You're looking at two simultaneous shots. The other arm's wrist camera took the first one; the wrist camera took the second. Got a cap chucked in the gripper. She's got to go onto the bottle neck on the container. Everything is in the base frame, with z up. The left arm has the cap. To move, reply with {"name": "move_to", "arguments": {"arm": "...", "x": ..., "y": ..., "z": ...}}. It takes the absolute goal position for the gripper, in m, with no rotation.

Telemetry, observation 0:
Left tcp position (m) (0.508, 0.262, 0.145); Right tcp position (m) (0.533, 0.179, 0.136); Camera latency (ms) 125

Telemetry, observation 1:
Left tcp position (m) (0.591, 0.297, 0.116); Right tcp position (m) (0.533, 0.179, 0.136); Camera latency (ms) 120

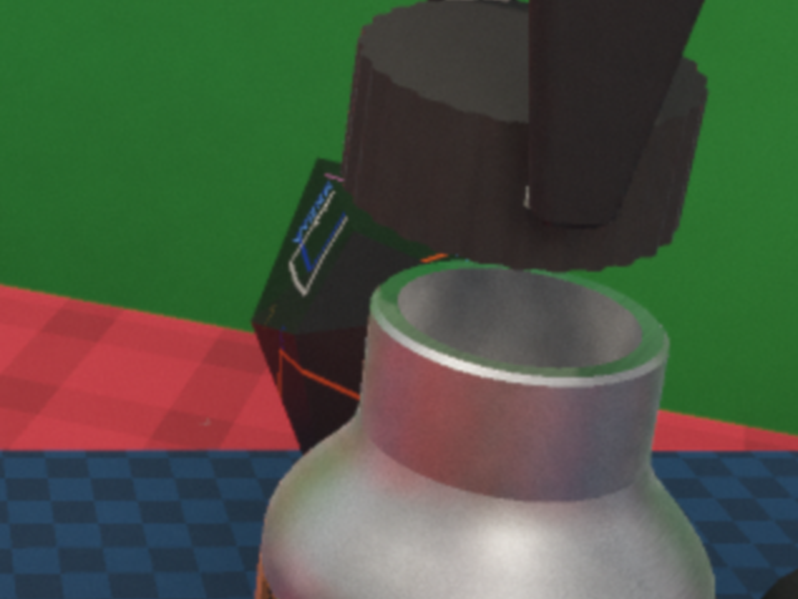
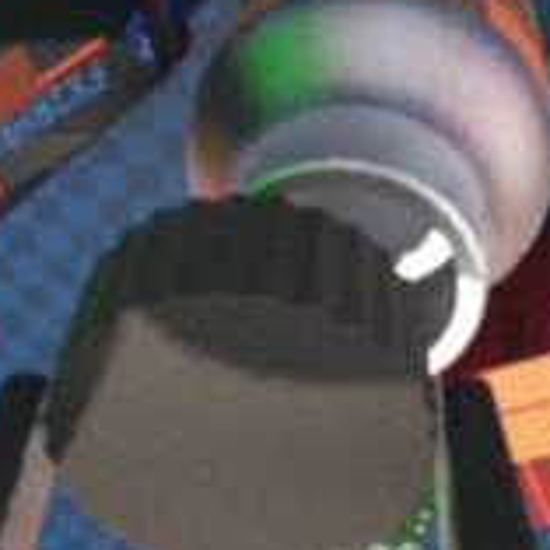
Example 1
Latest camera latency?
120 ms
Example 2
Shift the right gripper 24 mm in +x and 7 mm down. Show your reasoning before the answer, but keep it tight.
Now at (0.533, 0.179, 0.136)
Move by (0.024, 0.000, -0.007)
x: 0.533 + 0.024 = 0.557
y: 0.179 + 0.000 = 0.179
z: 0.136 - 0.007 = 0.129
=> {"name": "move_to", "arguments": {"arm": "right", "x": 0.557, "y": 0.179, "z": 0.129}}
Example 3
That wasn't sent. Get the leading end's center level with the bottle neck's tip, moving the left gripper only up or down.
{"name": "move_to", "arguments": {"arm": "left", "x": 0.591, "y": 0.297, "z": 0.101}}
